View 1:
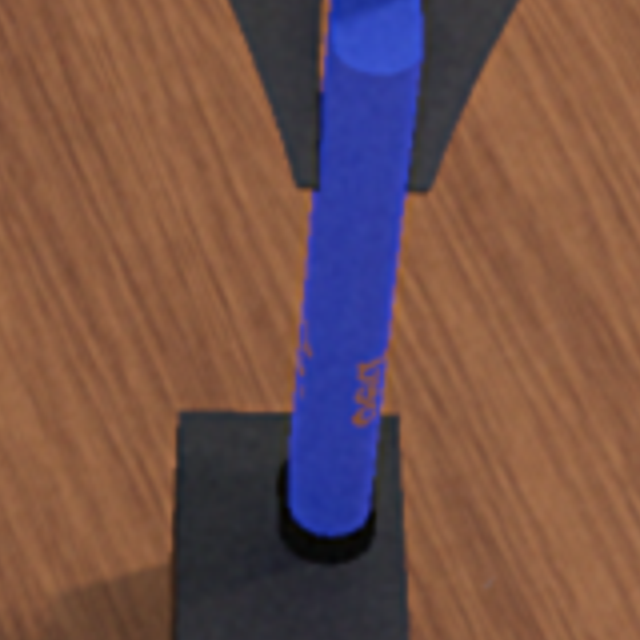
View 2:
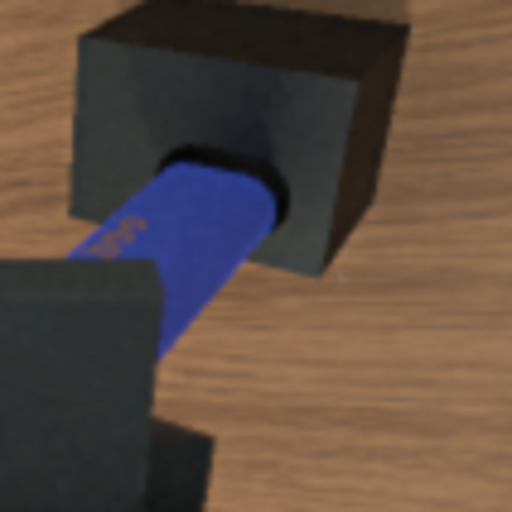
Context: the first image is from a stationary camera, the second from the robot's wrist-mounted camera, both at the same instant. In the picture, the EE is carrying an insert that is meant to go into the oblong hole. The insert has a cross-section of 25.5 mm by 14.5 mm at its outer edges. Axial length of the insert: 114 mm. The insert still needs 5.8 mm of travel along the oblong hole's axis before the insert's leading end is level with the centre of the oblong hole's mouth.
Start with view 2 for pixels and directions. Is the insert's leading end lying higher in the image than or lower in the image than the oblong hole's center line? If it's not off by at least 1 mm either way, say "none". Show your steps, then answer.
Tip at (213, 202), oblong hole at (220, 191)
Gap along the axis ≈ 5.8 mm
Pushed straight in, it lands at (223, 193)
Its miss has a component of 1.0 px down in the image
Scale that way ≈ 4.46 px/mm
Offset = 1.0 / 4.46 = 0.2 mm
So: none
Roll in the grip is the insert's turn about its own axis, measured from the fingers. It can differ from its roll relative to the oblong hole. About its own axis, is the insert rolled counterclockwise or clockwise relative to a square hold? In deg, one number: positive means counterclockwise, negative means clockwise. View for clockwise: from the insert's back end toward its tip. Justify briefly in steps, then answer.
Across its tip, its midline runs from (155, 189) to (275, 216)
Square in the fingers, that would run from (155, 189) to (275, 216)
So it's rolled about 0°
So: 0
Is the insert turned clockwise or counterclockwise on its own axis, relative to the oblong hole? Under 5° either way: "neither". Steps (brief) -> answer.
Across its tip, its midline runs from (155, 189) to (275, 216)
Matched to the oblong hole, that would run from (155, 189) to (275, 216)
So it's rolled about 0°
So: neither
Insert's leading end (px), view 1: (329, 482)
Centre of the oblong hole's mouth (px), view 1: (326, 505)
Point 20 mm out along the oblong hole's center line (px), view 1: (332, 433)
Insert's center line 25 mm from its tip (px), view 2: (165, 251)
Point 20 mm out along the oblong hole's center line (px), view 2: (184, 227)
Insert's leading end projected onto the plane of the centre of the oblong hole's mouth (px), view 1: (327, 502)
